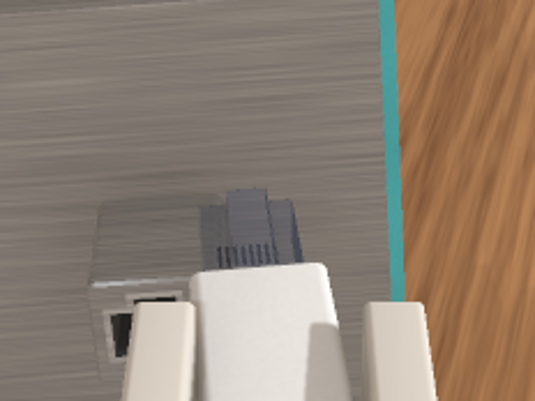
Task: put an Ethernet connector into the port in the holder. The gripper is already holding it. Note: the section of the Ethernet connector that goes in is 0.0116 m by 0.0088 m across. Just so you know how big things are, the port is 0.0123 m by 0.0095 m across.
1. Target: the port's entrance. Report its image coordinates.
(158,332)
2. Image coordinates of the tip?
(245,222)
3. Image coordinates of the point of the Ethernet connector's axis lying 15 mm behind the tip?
(258,309)
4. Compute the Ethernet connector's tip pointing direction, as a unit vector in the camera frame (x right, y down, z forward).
[-0.12, -0.43, 0.90]
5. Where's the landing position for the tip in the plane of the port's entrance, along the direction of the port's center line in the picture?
(245,204)
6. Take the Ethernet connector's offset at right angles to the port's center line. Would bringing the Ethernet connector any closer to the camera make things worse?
Yes
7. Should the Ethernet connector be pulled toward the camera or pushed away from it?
pushed
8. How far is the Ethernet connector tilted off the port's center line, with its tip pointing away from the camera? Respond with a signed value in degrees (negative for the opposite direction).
-3
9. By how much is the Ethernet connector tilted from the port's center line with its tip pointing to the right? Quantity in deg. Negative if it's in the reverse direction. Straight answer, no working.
-5
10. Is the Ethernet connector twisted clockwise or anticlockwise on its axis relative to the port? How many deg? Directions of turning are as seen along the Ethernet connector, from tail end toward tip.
4° clockwise
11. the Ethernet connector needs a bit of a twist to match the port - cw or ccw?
ccw
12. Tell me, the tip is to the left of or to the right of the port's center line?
right
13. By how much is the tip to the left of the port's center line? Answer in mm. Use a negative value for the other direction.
-11
